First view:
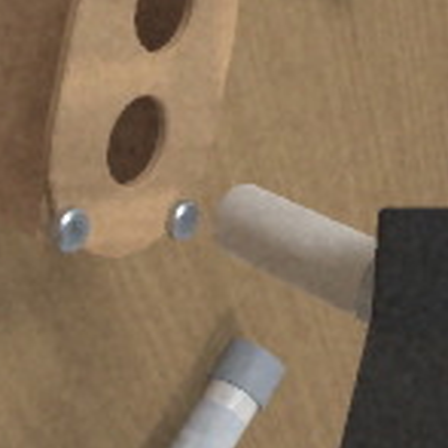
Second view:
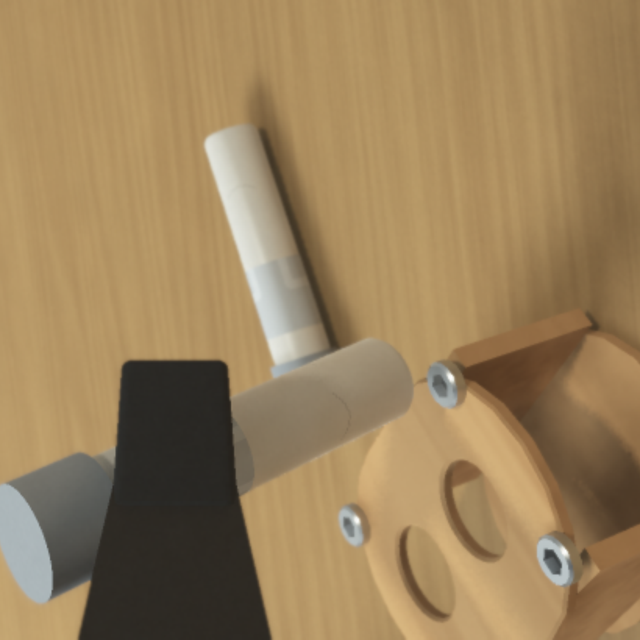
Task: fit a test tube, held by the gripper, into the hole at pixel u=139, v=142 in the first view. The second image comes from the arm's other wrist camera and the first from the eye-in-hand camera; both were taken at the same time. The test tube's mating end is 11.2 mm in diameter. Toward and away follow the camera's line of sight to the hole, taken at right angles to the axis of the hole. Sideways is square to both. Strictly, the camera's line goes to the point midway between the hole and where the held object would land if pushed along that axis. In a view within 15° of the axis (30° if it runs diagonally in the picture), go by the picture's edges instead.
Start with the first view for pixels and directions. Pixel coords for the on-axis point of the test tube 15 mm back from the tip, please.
[310, 252]
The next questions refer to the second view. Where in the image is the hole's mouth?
[472, 509]
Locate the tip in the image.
[386, 375]
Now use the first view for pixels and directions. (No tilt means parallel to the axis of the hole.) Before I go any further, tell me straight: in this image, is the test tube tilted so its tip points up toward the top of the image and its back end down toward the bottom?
Yes
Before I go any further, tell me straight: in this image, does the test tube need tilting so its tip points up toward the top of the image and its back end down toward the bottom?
No
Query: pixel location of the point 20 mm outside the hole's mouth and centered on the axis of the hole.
[255, 181]
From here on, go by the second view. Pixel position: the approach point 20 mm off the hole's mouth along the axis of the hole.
[350, 558]
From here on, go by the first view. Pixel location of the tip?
[234, 216]
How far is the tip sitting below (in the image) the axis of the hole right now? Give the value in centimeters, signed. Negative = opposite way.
+0.56
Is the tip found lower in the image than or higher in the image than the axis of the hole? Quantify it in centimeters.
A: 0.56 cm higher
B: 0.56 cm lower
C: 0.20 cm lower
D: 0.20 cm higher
B
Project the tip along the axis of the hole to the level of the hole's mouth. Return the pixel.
[198, 203]
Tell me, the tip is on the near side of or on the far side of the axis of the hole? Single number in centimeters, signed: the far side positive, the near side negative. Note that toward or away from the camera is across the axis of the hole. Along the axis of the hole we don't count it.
+1.92
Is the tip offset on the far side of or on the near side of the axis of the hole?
far side
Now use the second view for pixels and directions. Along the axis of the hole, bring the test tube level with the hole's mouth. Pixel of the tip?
[427, 362]
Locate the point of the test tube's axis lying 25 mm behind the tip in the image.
[243, 441]
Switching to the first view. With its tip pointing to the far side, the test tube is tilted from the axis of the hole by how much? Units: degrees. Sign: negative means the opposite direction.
+6
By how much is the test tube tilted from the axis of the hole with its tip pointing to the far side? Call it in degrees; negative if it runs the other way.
+6
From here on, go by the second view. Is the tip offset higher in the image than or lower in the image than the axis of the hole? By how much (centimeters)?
higher, 1.98 cm
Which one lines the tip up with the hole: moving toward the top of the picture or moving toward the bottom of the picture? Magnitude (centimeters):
down, 1.98 cm
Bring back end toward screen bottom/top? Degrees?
Toward screen top, 5°
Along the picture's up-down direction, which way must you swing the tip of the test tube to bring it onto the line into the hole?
Downward
